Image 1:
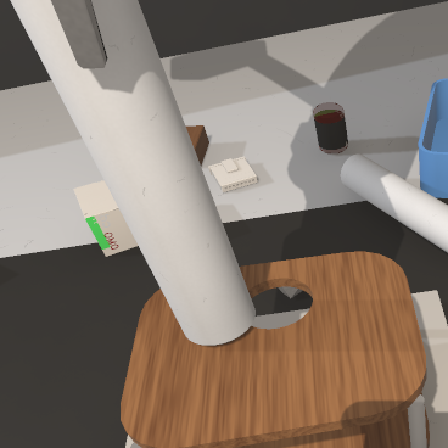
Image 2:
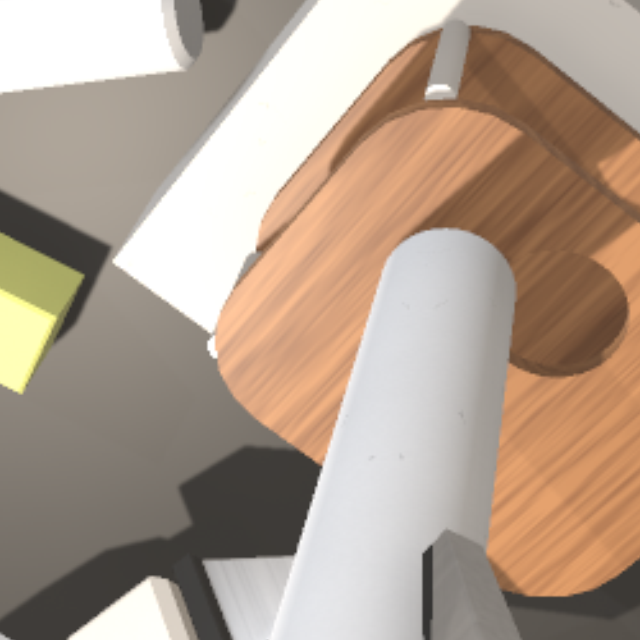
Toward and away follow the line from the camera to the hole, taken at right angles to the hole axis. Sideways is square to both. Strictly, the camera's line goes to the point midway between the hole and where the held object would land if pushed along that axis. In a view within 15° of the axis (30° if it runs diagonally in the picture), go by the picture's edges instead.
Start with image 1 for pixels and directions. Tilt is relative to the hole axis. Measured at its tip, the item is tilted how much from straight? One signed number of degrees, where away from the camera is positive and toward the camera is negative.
-2°

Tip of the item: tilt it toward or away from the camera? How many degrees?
Away, 2°

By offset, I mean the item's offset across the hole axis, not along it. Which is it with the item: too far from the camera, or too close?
Too close to the camera, 2.7 mm.

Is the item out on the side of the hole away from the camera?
No

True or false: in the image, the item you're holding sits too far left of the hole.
True

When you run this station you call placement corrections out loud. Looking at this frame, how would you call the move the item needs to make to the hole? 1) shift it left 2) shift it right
2

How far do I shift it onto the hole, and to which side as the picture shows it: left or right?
17.9 mm to the right
